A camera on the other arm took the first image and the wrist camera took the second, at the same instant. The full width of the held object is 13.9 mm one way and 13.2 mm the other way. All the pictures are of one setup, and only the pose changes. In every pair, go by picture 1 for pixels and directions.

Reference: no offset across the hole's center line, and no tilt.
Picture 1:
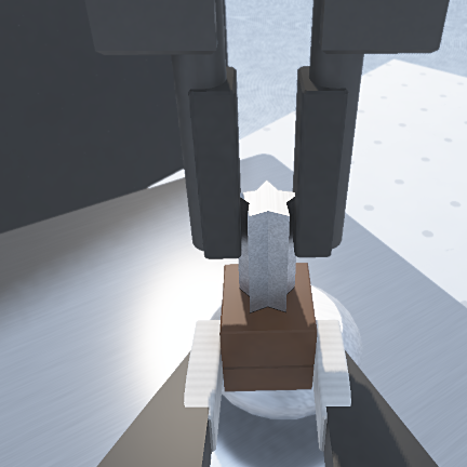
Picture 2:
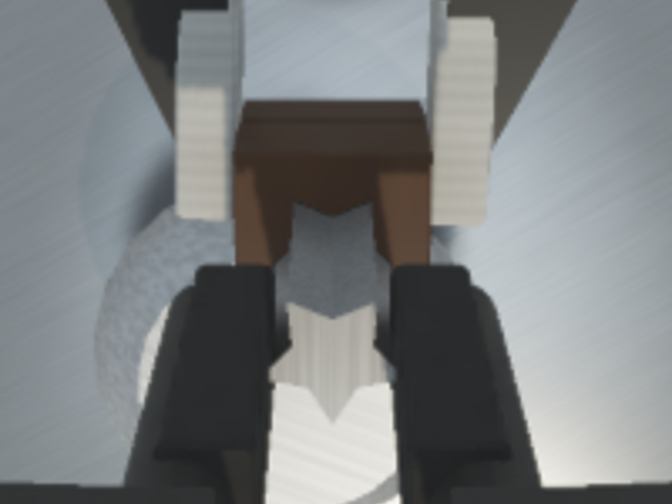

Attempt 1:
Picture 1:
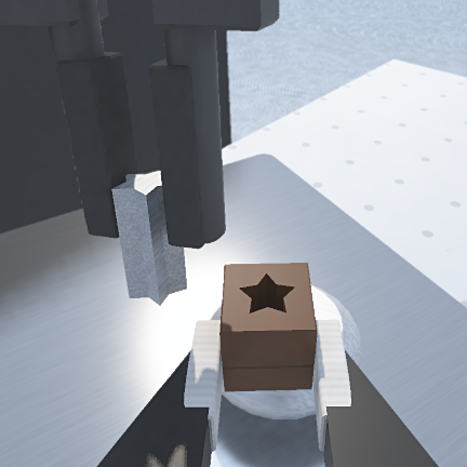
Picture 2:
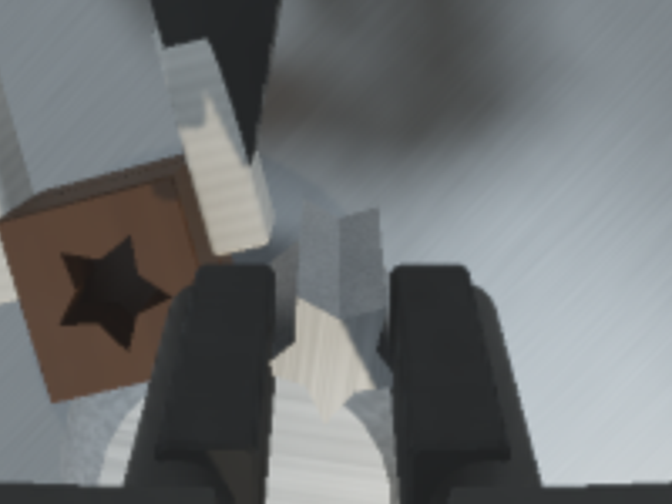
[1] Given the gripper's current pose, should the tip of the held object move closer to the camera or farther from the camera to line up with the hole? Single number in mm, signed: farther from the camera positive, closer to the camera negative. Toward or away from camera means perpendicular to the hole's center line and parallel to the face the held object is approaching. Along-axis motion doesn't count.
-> -4.9

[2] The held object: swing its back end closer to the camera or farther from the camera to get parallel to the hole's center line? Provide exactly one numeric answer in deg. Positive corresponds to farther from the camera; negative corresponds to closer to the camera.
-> -10
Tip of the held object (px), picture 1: [158, 288]
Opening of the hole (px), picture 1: [267, 294]

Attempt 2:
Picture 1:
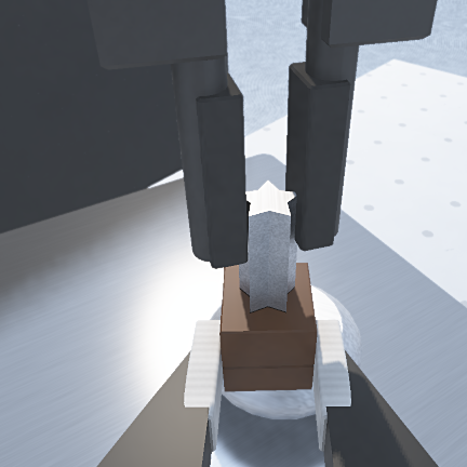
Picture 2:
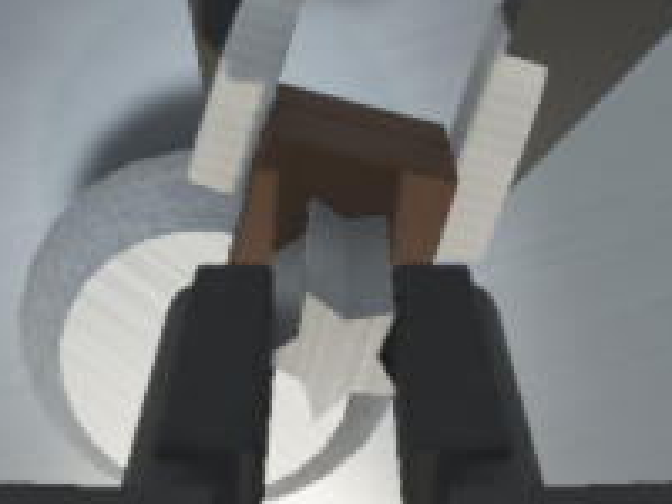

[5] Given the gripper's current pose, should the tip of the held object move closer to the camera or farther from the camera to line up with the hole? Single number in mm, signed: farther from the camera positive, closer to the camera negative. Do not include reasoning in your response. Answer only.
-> 0.0

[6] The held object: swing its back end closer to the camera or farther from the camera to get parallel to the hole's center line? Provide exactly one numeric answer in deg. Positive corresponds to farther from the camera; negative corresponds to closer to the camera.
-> 0

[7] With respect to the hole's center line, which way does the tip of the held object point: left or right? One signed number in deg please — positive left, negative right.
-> 0
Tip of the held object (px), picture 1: [267, 293]
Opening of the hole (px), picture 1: [267, 294]

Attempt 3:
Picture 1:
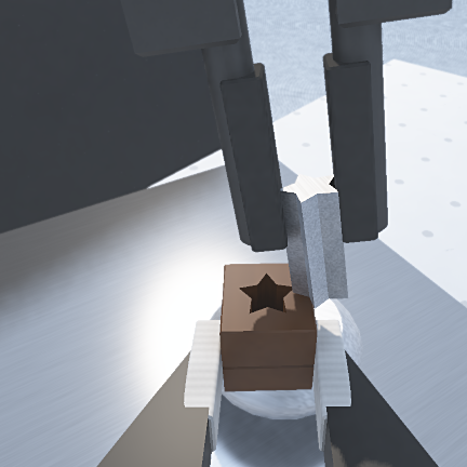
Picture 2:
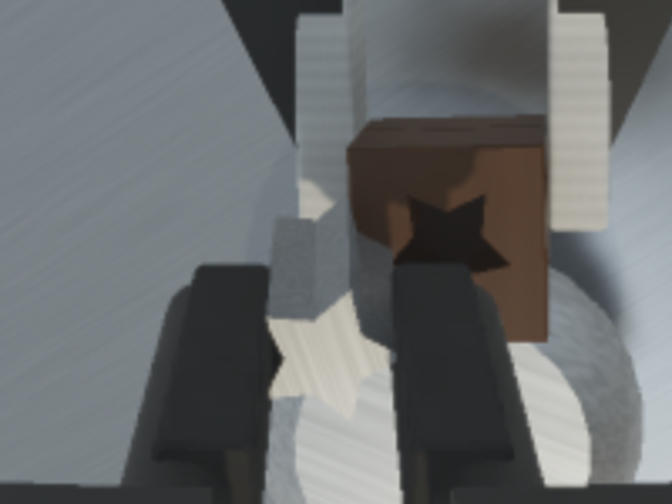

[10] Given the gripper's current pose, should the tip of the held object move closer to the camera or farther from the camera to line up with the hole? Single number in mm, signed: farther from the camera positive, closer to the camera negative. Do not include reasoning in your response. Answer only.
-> -1.5

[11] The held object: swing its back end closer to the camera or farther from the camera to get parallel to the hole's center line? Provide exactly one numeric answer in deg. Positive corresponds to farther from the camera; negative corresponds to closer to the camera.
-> -7

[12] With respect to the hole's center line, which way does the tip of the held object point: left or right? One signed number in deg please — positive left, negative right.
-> -9
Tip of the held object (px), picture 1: [322, 289]
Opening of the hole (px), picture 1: [267, 294]

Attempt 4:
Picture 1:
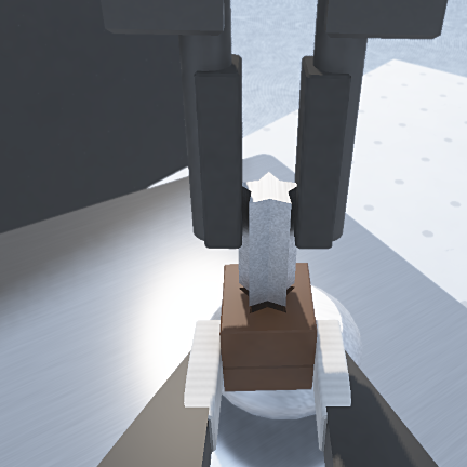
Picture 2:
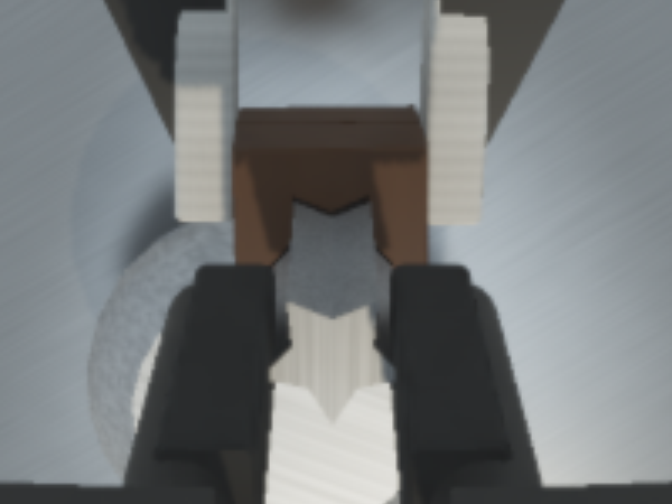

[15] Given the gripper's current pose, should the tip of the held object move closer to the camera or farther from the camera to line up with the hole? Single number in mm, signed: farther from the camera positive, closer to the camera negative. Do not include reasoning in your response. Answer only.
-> 0.0

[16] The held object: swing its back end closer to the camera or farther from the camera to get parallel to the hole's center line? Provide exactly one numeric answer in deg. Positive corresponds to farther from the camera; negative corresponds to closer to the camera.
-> -3

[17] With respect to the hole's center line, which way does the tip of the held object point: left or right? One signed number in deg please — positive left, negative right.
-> 1
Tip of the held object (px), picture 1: [266, 289]
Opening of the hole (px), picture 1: [267, 294]
